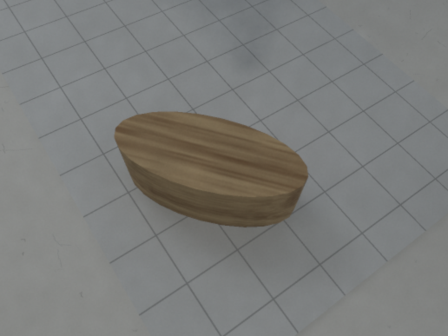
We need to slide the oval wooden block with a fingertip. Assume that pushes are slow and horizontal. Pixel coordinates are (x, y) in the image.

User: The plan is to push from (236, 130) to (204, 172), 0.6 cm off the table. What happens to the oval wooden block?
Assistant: It slides, and turns counterclockwise by about 25° (seen from above).
